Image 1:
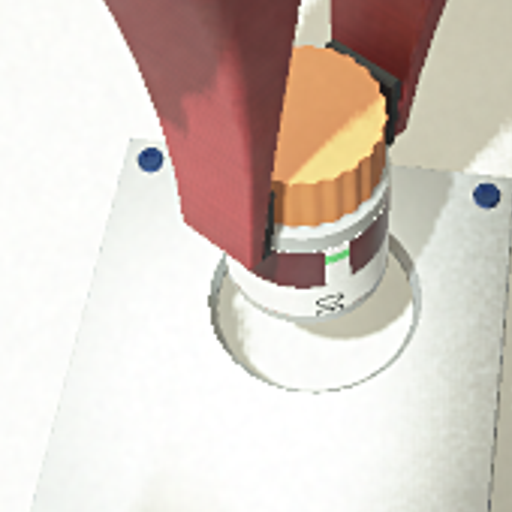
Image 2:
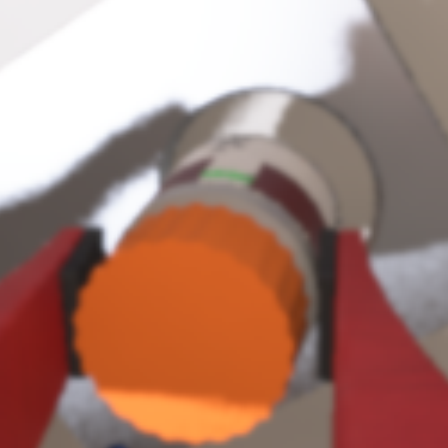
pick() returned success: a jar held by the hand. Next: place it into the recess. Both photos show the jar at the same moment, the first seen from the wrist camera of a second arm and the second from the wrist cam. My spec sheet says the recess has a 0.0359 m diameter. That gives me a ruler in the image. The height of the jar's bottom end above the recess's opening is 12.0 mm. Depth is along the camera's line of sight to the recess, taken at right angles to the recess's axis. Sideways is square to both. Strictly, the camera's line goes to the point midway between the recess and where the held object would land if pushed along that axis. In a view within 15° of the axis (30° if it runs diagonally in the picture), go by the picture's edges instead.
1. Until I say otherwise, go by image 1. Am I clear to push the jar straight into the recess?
Yes. It's lined up and straight, so slide it straight in.
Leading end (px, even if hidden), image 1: [307, 258]
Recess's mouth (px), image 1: [314, 296]
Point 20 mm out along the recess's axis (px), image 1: [311, 237]
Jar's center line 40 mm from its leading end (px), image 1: [299, 123]
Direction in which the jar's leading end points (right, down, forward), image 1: [0.03, 0.61, 0.79]
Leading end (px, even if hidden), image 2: [254, 217]
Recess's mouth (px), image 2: [268, 199]
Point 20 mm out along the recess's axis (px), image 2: [243, 243]
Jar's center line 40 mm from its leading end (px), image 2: [188, 333]
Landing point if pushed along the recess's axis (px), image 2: [268, 192]
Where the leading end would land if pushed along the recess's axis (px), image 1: [309, 292]
